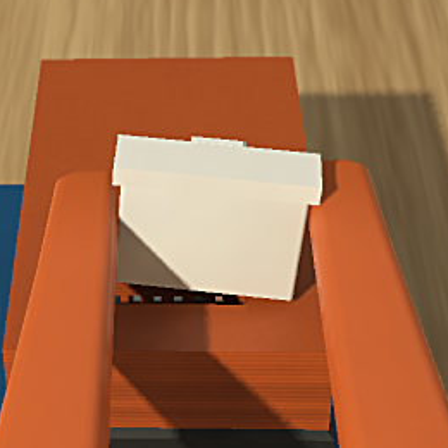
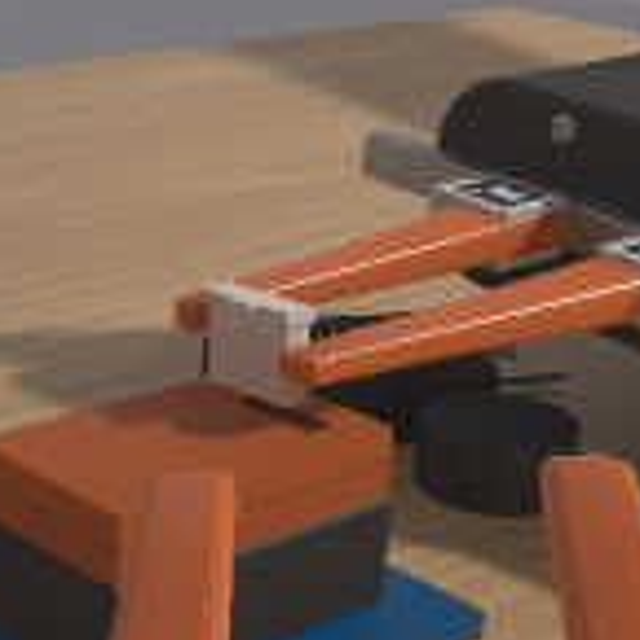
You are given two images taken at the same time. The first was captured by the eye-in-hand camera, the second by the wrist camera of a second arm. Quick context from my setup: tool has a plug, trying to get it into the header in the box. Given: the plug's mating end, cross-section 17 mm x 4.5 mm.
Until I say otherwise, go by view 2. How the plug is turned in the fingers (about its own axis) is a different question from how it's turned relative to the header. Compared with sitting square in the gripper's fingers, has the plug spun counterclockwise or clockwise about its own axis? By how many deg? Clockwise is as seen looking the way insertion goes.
Clockwise, 4°
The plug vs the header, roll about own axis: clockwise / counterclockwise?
Clockwise
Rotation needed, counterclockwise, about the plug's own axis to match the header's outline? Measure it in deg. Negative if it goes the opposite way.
+4
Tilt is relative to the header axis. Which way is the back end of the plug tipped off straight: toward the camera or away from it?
The back end is tipped away from the camera.
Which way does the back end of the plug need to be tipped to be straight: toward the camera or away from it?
The back end needs to be tipped toward the camera.
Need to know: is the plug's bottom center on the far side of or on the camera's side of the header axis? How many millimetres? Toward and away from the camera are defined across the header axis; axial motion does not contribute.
Far side, 3.2 mm
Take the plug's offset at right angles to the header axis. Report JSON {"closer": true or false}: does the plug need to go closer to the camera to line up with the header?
{"closer": true}
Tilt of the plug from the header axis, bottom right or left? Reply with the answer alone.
Right
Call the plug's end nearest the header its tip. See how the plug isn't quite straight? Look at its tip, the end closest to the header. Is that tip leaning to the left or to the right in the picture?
Right
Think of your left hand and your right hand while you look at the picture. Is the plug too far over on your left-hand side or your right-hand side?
It's too far over on the left-hand side.
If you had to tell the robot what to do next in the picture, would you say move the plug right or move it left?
I'd say move it right.
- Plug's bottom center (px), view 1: [203, 277]
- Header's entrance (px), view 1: [157, 287]
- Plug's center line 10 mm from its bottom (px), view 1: [213, 197]
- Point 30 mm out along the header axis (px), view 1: [153, 22]
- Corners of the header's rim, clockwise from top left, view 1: [69, 270], [246, 270], [248, 304], [66, 303]
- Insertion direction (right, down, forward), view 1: [0.06, 0.81, 0.59]
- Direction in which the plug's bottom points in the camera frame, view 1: [-0.03, 0.80, 0.59]
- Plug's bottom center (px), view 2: [258, 392]
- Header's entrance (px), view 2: [278, 410]
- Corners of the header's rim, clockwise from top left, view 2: [224, 396], [249, 389], [333, 425], [309, 433]
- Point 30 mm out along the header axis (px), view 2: [291, 209]
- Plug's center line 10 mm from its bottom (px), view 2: [258, 326]
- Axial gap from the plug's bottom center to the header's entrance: 1.3 mm
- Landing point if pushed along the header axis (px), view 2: [257, 401]
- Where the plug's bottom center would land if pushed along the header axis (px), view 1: [203, 288]
